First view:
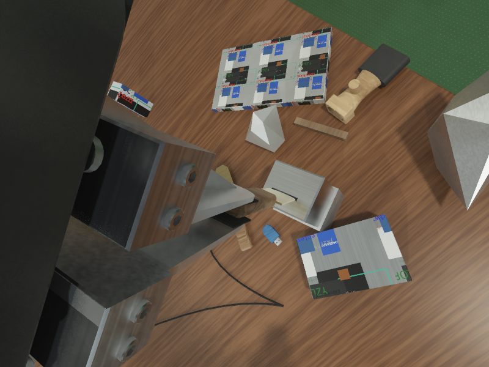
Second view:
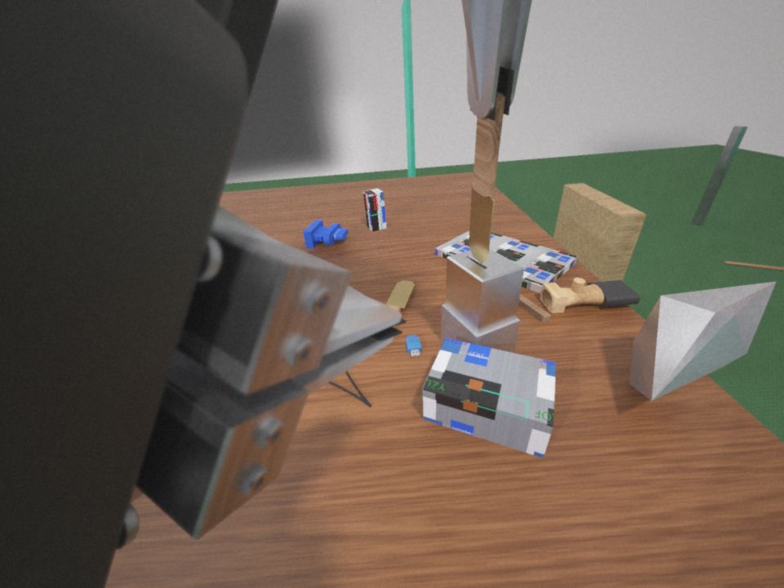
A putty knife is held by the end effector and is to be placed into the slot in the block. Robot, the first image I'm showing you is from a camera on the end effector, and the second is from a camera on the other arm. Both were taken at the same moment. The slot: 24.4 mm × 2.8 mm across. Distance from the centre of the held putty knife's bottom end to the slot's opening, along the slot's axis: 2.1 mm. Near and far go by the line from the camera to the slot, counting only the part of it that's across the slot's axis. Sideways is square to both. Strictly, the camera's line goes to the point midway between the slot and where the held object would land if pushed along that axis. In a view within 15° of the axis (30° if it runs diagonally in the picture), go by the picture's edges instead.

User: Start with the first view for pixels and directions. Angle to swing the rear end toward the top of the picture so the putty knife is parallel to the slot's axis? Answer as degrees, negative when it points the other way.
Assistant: 8
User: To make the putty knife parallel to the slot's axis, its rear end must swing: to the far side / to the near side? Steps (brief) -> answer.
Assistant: Tip at [283, 193]
50 mm back along its center line: [268, 196]
If it were straight, that would be at [259, 179]
The difference has a component of 15.2 px to the near side
At about 1.37 px/mm, that's 15.2 / 1.37 = 11.1 mm
Its rear end leans asin(11.1 / 50) = 13° that way, so its tip points to the far side
Answer: far side
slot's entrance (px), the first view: [283, 194]
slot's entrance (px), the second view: [476, 261]
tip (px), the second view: [477, 259]
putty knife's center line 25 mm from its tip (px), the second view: [479, 234]
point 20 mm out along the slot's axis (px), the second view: [478, 238]
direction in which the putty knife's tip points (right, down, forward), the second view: [0.12, 0.67, 0.73]
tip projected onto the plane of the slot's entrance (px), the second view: [477, 262]
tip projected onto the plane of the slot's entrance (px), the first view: [284, 194]
